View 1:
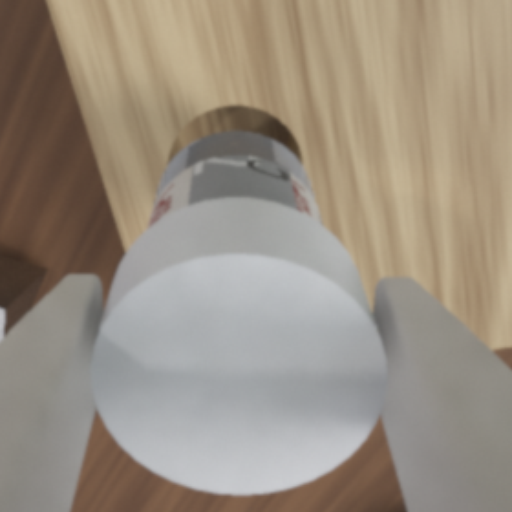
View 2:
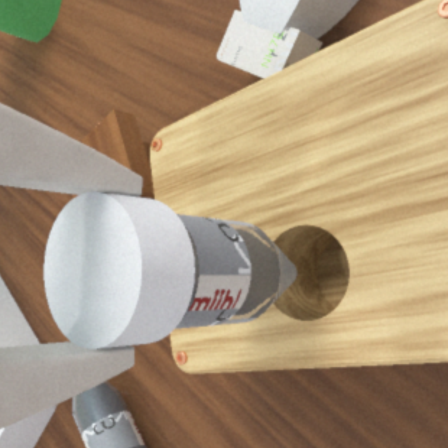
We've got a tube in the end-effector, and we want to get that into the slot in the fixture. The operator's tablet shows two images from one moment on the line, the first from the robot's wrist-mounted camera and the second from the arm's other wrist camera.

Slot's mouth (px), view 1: (234,172)
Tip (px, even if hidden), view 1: (233,159)
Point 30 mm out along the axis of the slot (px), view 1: (235,238)
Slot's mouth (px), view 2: (303,272)
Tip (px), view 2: (286,273)
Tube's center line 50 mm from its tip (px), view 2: (159,271)
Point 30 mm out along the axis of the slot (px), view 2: (237,271)
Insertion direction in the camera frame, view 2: [0.74, 0.02, 0.67]
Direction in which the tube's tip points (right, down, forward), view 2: [0.74, 0.02, 0.67]
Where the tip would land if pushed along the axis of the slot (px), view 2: (292,273)
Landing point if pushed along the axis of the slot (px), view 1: (233,154)
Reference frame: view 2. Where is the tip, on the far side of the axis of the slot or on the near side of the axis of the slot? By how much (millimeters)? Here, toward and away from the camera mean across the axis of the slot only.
Far side, 3.5 mm
